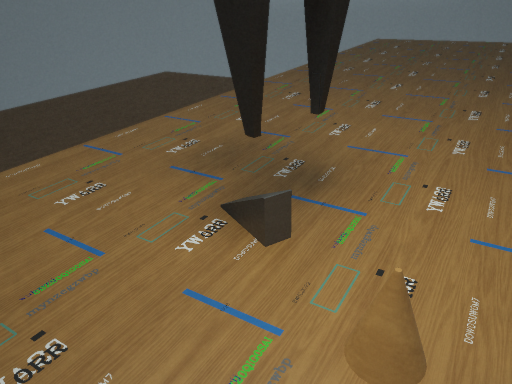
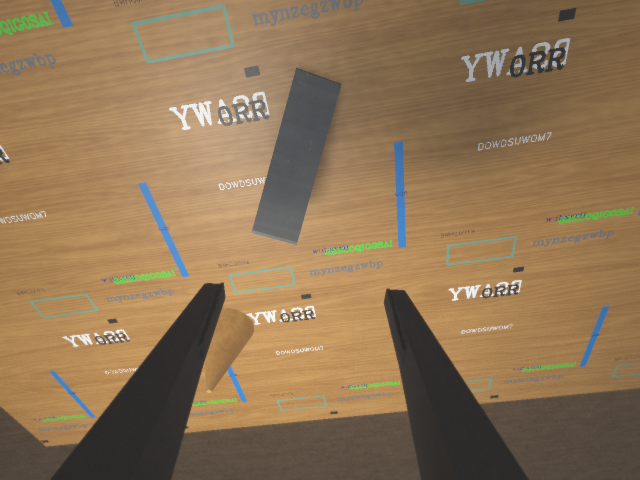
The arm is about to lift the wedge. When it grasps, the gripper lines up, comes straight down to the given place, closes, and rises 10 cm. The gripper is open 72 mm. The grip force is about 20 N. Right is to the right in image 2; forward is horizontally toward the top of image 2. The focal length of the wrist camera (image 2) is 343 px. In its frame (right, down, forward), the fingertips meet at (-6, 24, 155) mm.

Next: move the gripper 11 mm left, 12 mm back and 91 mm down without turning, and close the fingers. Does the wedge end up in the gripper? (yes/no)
no

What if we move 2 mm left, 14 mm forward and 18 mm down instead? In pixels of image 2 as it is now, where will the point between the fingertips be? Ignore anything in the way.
(302, 243)

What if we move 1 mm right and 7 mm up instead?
(306, 303)

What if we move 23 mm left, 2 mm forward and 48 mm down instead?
(266, 233)

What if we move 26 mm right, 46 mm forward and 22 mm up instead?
(379, 229)

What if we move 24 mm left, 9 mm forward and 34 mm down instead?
(259, 236)

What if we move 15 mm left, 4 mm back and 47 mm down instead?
(280, 243)

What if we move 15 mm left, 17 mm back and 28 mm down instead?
(280, 282)
